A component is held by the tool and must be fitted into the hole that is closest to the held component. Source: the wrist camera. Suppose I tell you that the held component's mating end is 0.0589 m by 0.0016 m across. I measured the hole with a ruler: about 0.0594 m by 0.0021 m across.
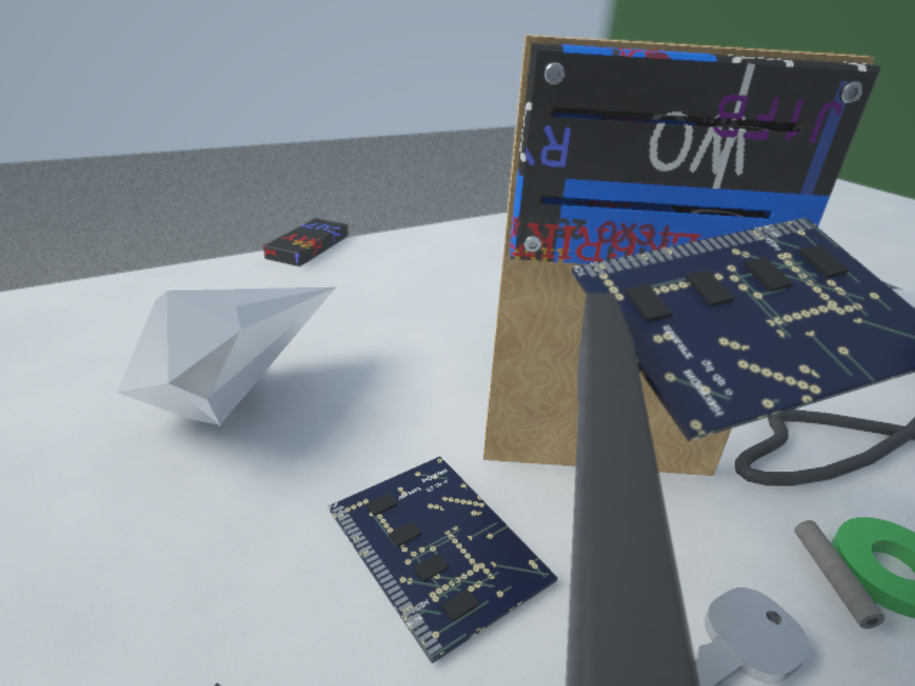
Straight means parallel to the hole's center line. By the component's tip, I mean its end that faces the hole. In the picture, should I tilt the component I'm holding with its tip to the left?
No
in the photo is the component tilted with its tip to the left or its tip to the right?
left
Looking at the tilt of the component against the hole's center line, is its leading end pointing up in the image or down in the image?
up
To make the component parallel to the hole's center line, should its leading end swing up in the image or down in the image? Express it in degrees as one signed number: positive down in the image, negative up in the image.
17
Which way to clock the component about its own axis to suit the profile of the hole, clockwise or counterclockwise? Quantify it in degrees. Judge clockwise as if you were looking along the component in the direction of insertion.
clockwise, 4 degrees
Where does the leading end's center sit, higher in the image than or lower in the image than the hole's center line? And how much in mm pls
higher, 1.0 mm
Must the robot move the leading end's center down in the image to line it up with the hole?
yes
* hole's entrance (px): (655, 207)
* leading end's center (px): (694, 243)
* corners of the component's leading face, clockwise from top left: (576, 265), (802, 217), (799, 223), (575, 271)
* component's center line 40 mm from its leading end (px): (825, 382)
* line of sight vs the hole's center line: 24 degrees
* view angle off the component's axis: 56 degrees
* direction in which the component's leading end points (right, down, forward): [-0.32, -0.71, 0.62]
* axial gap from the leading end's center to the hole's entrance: 27.2 mm
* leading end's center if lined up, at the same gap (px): (687, 247)
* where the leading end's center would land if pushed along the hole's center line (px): (661, 203)
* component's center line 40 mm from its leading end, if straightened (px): (771, 337)
